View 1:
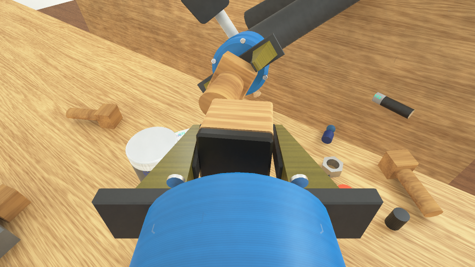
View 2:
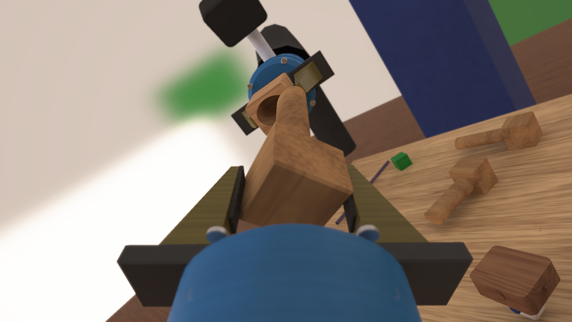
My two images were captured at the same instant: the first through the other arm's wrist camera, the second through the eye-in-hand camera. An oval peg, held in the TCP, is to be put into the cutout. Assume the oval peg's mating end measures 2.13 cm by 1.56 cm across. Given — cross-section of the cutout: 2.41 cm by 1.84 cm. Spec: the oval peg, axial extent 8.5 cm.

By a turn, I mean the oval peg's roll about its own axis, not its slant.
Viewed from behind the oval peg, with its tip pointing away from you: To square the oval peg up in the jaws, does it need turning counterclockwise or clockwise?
counterclockwise
